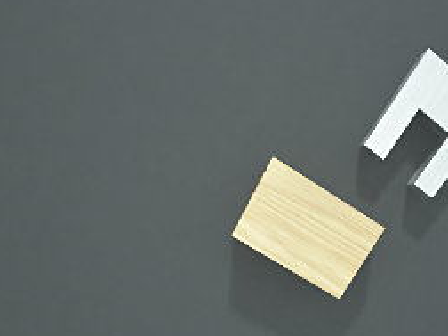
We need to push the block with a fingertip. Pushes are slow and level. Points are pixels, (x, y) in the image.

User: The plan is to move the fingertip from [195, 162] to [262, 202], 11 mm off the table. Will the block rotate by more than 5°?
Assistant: No.
